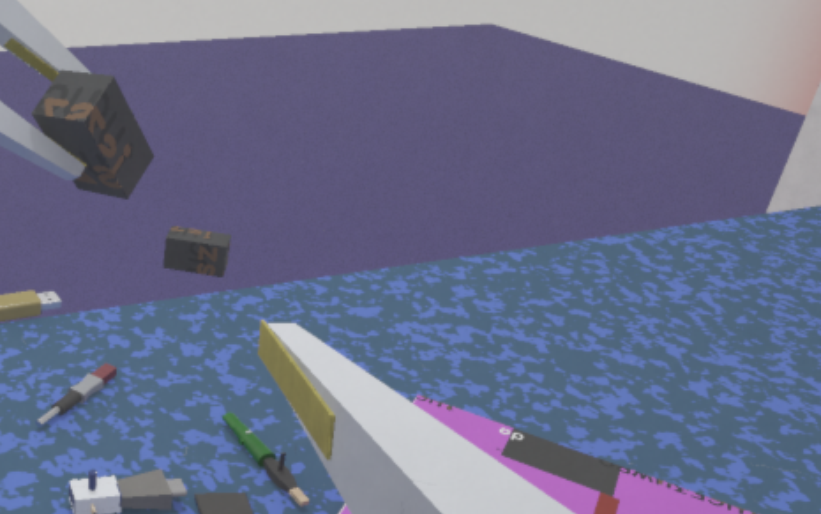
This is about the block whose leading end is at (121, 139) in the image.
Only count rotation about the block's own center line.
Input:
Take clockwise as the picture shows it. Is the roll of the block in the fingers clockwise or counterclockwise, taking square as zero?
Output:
Clockwise
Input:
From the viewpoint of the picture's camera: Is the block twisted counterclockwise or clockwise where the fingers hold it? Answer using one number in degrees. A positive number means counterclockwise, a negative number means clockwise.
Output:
-4
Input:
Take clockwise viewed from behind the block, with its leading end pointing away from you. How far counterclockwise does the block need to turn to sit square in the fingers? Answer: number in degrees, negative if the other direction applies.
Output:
-4
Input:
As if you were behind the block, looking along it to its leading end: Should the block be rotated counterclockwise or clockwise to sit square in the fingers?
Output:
Clockwise
